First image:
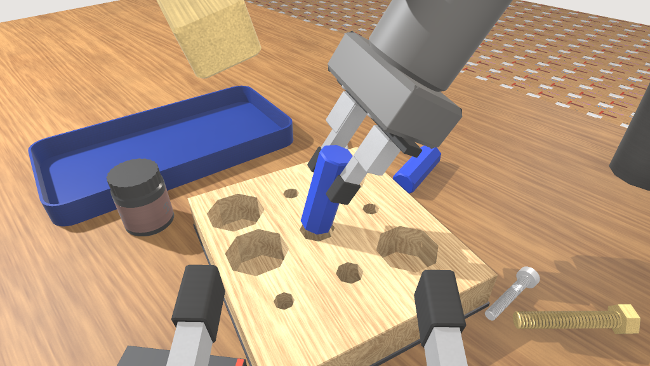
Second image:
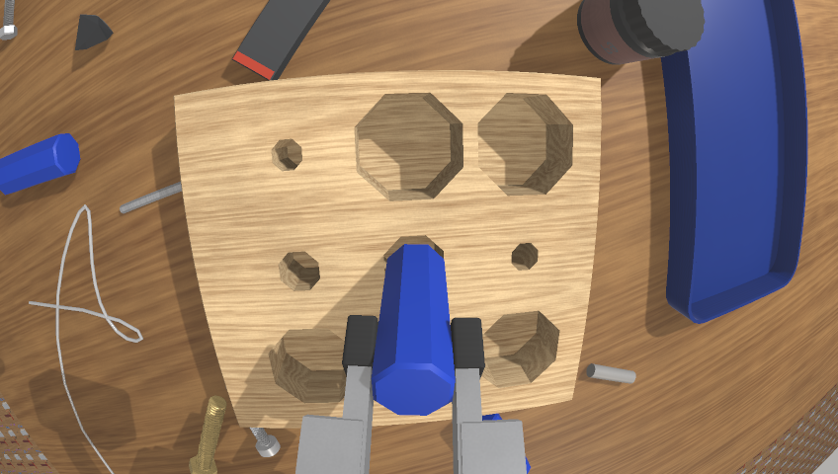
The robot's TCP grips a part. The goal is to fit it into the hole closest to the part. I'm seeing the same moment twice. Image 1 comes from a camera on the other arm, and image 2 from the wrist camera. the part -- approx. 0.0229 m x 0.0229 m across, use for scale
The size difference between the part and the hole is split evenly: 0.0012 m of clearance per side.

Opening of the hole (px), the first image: (317, 228)
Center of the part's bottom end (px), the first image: (316, 224)
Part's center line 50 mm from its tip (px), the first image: (331, 172)
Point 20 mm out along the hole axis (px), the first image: (316, 209)
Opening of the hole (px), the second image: (414, 264)
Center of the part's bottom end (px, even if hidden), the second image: (415, 267)
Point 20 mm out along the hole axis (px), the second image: (419, 282)
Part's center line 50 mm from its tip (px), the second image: (413, 353)
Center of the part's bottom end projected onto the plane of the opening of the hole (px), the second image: (414, 263)
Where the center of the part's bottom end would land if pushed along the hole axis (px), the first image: (316, 229)

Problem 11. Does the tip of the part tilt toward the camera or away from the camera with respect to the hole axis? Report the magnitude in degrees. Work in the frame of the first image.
0°

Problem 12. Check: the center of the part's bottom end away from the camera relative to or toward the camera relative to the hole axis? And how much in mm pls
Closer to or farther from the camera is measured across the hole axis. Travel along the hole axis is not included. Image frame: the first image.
Toward, 0.3 mm

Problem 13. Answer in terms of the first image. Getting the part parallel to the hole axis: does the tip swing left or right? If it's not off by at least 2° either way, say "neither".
Right

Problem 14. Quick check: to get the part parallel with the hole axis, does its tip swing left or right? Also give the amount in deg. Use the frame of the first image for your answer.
Right, 14°

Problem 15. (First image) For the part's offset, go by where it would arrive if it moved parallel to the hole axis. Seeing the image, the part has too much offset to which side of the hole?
The left

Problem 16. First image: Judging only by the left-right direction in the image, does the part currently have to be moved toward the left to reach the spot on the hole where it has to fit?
No
